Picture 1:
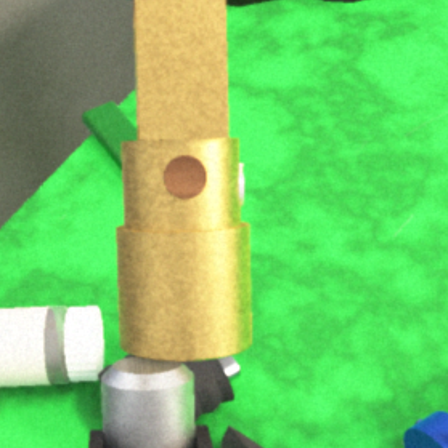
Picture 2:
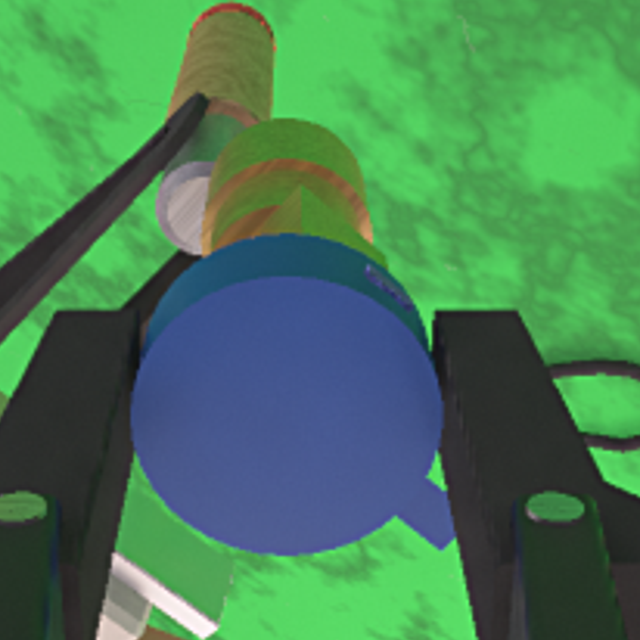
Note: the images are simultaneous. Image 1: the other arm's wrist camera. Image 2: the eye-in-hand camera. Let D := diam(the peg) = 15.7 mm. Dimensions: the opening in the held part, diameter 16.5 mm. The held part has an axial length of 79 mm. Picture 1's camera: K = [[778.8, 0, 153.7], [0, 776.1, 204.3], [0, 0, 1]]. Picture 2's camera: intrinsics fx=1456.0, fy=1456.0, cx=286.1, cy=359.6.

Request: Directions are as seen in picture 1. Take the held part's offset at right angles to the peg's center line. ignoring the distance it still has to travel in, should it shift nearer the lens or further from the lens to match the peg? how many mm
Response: nearer the lens, 11.3 mm

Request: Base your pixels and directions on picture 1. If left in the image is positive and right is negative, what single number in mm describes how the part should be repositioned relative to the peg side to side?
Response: +7.0 mm
